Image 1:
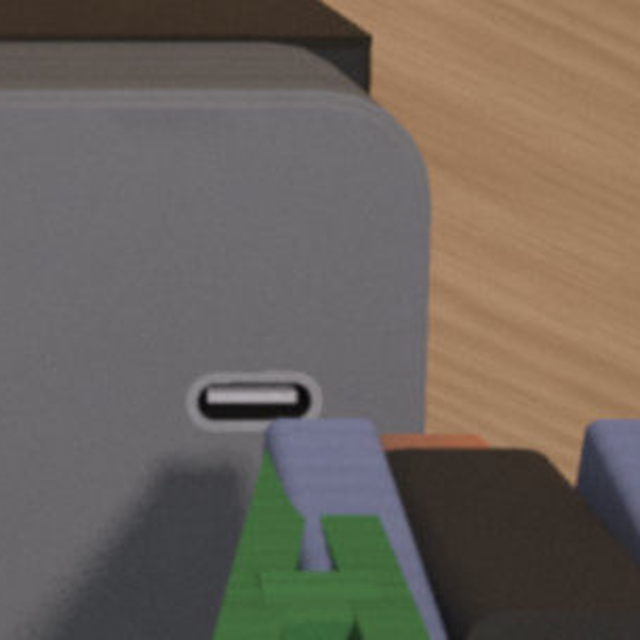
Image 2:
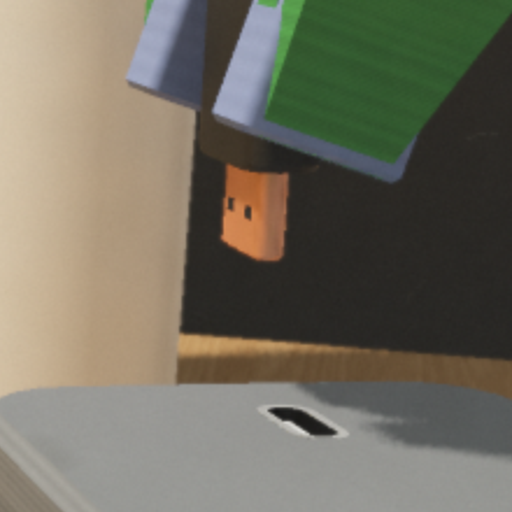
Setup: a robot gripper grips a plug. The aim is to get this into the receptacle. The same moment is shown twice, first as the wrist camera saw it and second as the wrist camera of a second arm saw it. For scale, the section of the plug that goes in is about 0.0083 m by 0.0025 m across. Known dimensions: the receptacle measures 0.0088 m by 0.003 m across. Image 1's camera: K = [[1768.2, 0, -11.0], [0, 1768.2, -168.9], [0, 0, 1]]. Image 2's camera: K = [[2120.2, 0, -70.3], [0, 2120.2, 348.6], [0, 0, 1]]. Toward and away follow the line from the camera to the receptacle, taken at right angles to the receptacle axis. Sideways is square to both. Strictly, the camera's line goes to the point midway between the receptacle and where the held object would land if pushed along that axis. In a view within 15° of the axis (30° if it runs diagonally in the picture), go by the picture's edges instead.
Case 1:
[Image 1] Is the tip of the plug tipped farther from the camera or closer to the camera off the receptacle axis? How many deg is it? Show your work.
Tip at (427, 449)
20 mm back along its center line: (522, 588)
If it were straight, that would be at (530, 593)
The difference has a component of 8.6 px closer to the camera
At about 16.49 px/mm, that's 8.6 / 16.49 = 0.5 mm
Its rear end leans asin(0.5 / 20) = 1° that way, so its tip points farther from the camera
So: Farther, 1 degree
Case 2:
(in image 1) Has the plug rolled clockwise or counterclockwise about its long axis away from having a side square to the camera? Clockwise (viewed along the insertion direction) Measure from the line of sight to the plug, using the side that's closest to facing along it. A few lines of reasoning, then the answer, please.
Across its tip, its midline runs from (368, 449) to (486, 449)
Square to the camera, that would run from (378, 483) to (476, 416)
So it's rolled about 35° clockwise
So: Clockwise
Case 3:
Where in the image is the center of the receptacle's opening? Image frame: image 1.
(254, 401)
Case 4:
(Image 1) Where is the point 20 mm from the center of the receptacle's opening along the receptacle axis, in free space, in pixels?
(316, 523)
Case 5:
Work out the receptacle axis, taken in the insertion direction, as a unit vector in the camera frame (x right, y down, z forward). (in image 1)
[-0.05, -0.07, 1.00]
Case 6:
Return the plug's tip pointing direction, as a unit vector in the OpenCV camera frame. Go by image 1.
[-0.03, -0.05, 1.00]
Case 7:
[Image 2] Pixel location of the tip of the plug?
(251, 250)
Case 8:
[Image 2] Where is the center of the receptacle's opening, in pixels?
(302, 421)
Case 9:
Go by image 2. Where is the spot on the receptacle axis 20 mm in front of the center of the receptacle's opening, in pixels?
(323, 154)
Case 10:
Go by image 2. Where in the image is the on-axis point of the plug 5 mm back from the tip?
(256, 186)
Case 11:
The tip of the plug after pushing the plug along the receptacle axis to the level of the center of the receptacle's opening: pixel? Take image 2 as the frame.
(241, 390)
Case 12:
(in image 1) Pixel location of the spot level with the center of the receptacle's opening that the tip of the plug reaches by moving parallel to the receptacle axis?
(383, 387)
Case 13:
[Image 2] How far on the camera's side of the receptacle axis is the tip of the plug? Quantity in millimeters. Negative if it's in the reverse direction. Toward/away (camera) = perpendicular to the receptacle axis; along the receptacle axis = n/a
-8.6
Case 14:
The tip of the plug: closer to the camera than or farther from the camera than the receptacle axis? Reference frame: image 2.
Farther
